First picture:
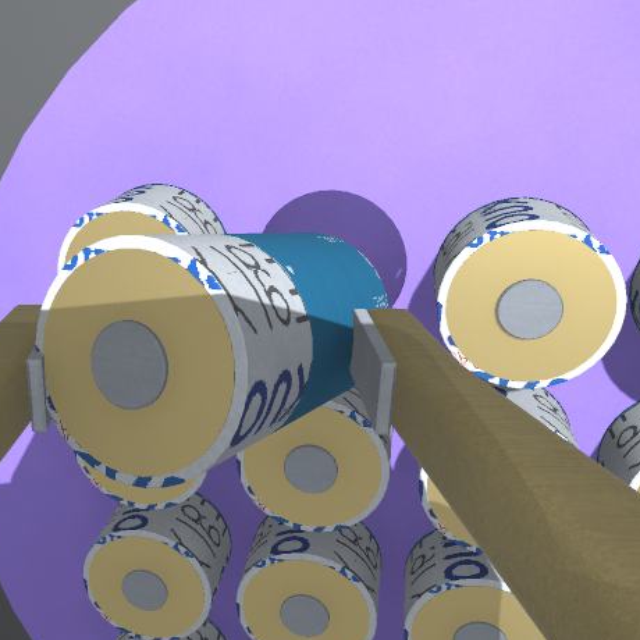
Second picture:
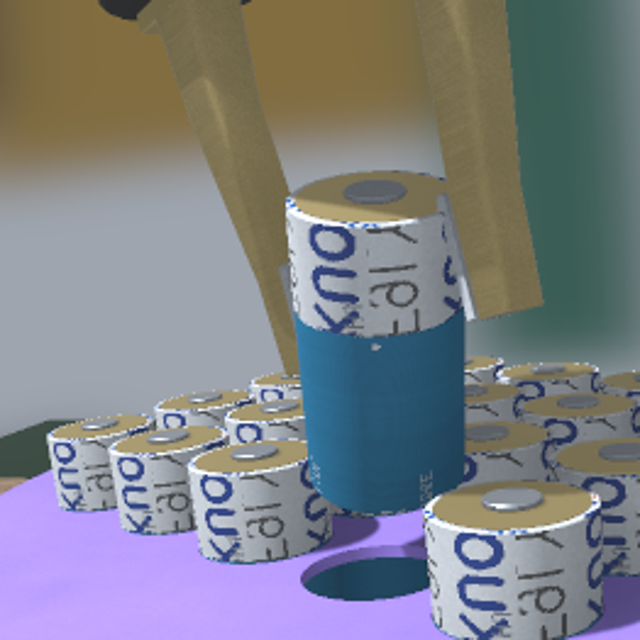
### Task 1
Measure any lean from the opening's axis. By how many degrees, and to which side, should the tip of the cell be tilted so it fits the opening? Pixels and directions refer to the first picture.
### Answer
18° to the left
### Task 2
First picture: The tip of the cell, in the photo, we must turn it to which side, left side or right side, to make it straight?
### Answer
left
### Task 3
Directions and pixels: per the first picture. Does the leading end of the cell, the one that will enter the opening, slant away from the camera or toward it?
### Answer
away
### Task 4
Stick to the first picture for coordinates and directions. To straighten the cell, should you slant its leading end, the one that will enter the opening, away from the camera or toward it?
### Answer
toward
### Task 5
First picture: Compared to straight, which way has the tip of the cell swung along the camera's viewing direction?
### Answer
Away from the camera
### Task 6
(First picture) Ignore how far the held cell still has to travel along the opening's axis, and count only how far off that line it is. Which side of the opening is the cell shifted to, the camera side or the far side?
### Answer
The far side, 4.8 mm.
